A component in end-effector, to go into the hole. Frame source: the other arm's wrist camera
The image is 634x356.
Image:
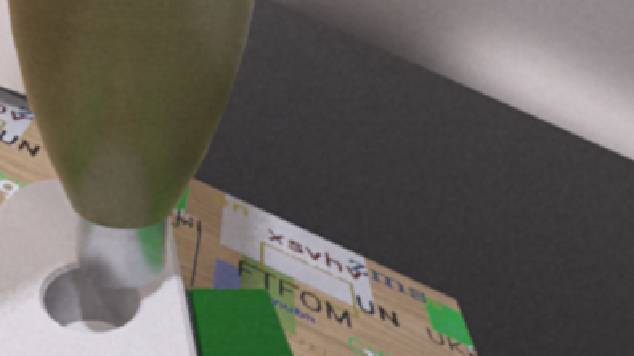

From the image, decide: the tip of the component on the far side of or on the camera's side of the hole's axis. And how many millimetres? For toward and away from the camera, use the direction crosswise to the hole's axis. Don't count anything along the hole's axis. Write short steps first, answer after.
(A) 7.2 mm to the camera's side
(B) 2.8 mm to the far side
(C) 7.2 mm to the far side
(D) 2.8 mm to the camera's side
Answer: Tip at (120, 259), hole at (92, 294)
Gap along the axis ≈ 2.8 mm
Pushed straight in, it lands at (120, 279)
Its miss has a component of 16.1 px away from the camera
Scale that way ≈ 5.82 px/mm
Offset = 16.1 / 5.82 = 2.8 mm
Final answer: B
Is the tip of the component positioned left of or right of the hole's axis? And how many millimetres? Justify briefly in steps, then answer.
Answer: Tip at (120, 259), hole at (92, 294)
Gap along the axis ≈ 2.8 mm
Pushed straight in, it lands at (120, 279)
Its miss has a component of 27.5 px right
Scale that way ≈ 8.69 px/mm
Offset = 27.5 / 8.69 = 3.2 mm
Final answer: 3.2 mm right
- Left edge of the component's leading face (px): (77, 258)
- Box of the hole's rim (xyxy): [43, 263, 140, 329]
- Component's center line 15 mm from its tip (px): (124, 146)
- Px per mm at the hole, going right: 8.8
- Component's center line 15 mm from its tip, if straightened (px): (124, 146)
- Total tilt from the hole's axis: 0°
